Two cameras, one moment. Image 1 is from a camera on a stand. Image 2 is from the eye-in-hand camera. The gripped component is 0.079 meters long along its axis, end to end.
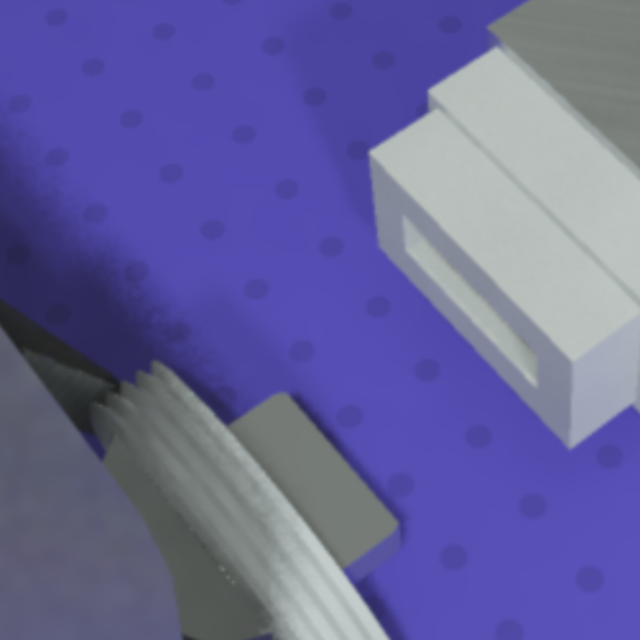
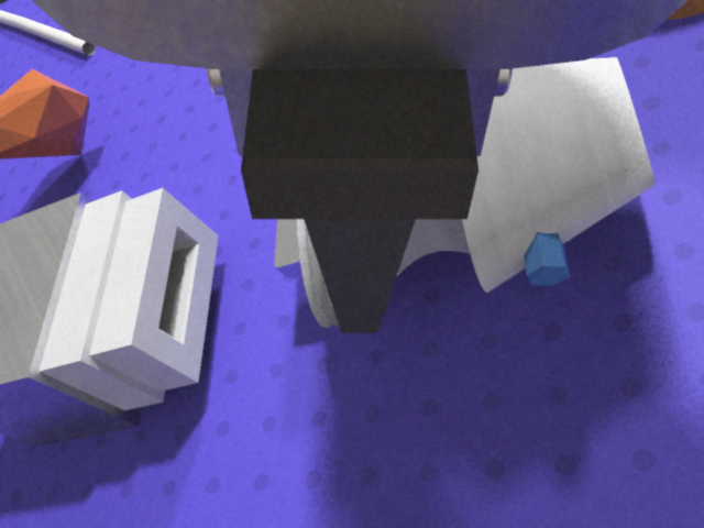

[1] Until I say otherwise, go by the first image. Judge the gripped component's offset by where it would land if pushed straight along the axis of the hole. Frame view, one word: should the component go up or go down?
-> up
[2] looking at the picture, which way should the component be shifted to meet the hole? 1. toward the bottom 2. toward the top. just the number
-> 2
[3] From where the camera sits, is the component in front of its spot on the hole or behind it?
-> in front
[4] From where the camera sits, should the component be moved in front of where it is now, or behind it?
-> behind
